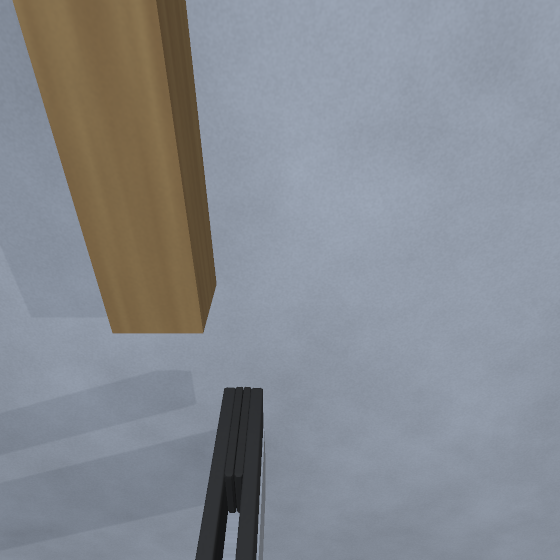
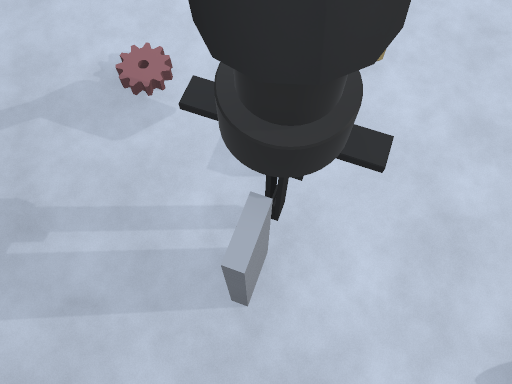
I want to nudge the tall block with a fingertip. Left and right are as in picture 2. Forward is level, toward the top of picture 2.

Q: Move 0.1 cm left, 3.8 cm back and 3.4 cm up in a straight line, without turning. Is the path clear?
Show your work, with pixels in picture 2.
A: Path of the gripper's tip: (274, 209) to (276, 245)
Height above the table: 1.5 cm to 4.9 cm
After 3.0 cm, a finger hits the tall block at (271, 198).
Answer: No
